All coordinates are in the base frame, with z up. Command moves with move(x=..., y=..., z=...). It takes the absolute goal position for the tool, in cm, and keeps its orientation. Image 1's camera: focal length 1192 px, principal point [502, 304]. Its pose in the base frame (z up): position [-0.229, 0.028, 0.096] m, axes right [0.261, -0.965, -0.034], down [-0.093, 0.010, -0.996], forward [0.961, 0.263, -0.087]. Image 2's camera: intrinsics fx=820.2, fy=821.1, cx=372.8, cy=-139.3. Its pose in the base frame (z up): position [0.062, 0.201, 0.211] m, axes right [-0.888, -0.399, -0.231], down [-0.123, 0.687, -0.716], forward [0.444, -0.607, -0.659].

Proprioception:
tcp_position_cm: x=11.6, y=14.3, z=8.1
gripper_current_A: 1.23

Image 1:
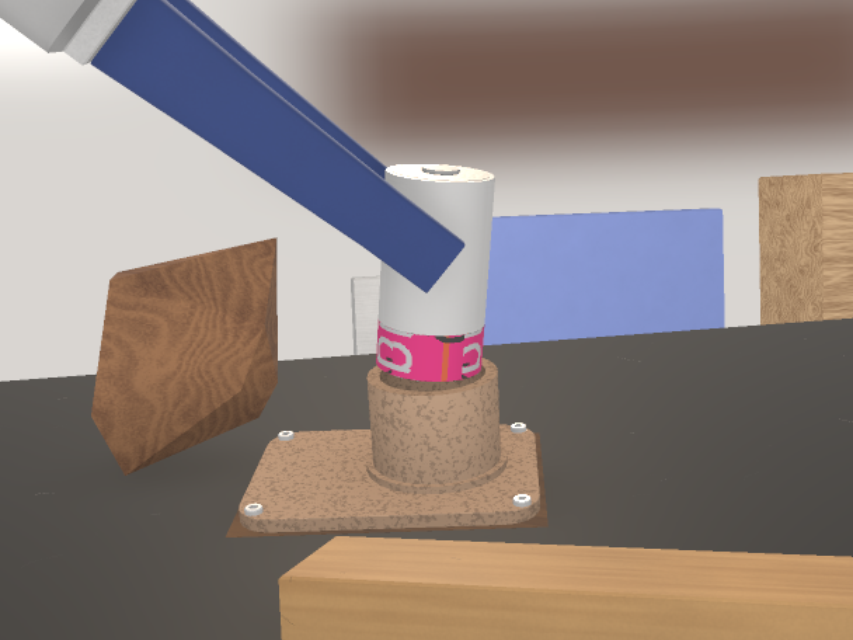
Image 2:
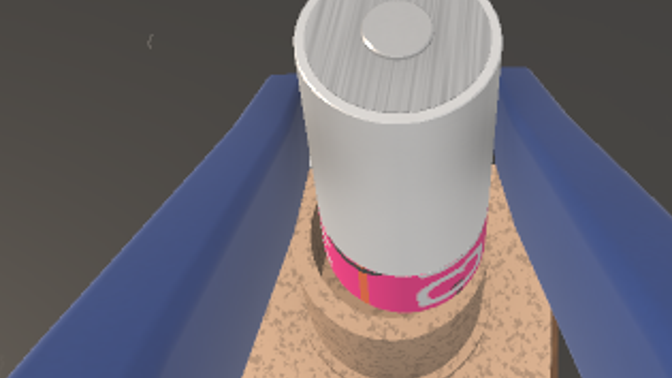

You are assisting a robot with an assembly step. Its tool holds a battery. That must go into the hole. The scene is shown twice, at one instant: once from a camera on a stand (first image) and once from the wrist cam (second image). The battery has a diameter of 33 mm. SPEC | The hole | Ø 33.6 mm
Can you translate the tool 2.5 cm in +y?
move(x=11.6, y=16.8, z=8.1)
